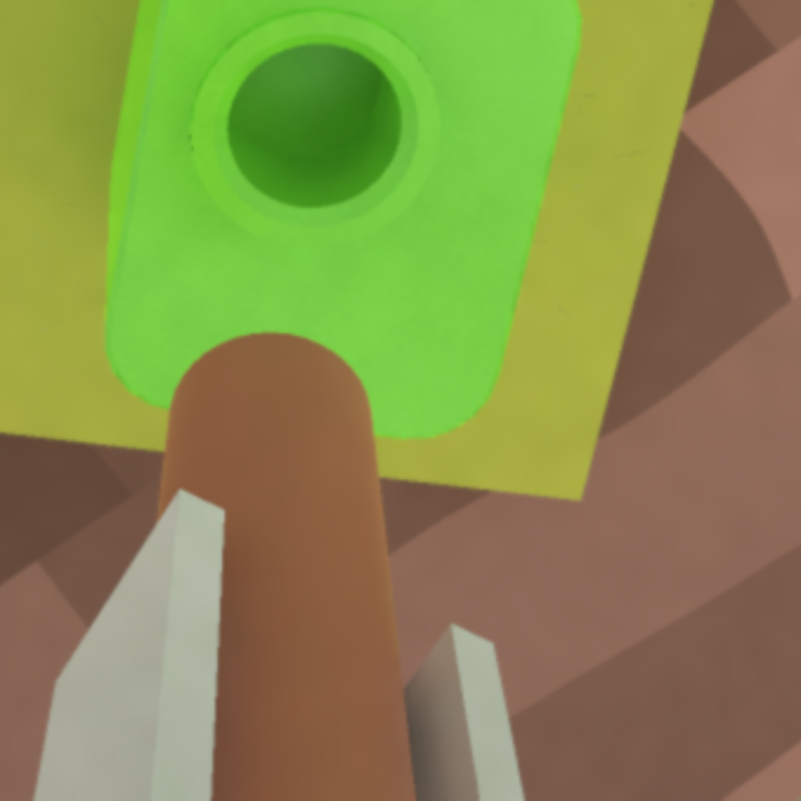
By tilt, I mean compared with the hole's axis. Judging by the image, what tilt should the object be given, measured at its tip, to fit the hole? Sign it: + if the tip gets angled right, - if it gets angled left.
-5°

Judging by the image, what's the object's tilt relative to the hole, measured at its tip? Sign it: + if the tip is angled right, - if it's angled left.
5°

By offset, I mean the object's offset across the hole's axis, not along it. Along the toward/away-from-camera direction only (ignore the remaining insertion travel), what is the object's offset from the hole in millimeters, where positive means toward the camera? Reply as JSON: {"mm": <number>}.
{"mm": -15.3}

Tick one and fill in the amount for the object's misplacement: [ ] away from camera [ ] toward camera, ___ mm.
Away from camera, 15.3 mm

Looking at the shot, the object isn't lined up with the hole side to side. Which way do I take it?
Right

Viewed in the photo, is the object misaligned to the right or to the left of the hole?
Left

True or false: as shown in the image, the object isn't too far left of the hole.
False
